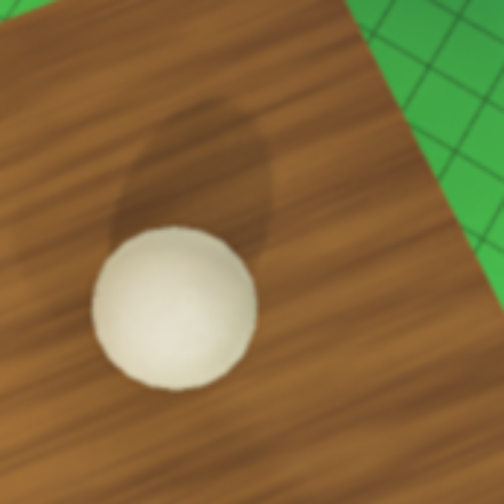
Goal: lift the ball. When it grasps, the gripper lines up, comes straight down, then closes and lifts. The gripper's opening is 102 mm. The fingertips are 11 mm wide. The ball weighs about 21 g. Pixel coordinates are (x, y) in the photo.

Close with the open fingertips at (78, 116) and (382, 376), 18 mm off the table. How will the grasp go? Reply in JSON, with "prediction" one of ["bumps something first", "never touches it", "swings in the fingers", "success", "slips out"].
{"prediction": "slips out"}
